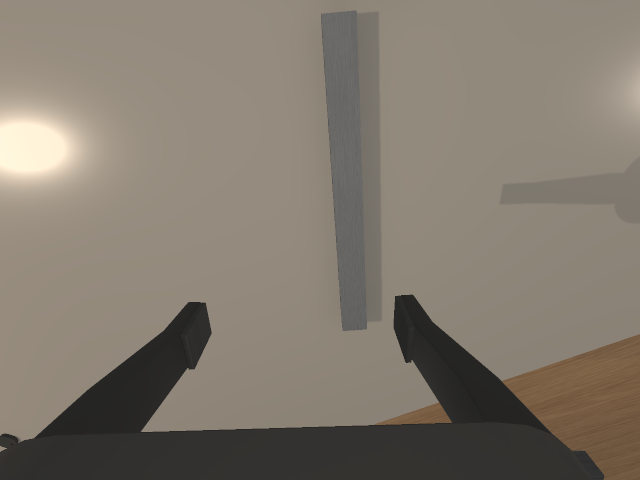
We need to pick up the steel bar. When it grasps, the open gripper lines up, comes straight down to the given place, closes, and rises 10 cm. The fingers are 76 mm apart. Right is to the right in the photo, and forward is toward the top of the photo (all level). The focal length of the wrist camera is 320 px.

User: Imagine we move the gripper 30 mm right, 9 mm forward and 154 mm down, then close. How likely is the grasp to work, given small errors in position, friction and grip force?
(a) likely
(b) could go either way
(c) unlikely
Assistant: b

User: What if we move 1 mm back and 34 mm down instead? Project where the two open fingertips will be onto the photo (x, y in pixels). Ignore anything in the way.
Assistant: (230, 278) and (379, 273)

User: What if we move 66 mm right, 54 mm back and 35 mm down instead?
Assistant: (354, 358) and (486, 354)

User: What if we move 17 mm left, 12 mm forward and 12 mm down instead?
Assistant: (174, 278) and (350, 272)

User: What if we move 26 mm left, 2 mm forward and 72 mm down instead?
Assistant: (203, 244) and (326, 240)

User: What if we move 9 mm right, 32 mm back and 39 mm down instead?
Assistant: (254, 323) and (389, 318)

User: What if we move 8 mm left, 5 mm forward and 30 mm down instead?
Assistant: (211, 272) and (366, 267)

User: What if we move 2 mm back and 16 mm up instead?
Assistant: (195, 349) and (403, 342)

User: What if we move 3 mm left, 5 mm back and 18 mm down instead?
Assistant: (216, 303) and (379, 297)
